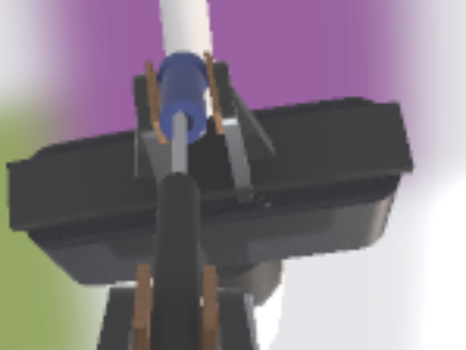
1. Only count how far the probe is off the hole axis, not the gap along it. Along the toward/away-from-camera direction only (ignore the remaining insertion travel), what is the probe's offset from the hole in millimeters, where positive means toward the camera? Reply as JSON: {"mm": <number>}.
{"mm": 4}
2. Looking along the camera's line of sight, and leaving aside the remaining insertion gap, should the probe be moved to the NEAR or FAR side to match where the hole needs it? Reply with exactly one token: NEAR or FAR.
FAR
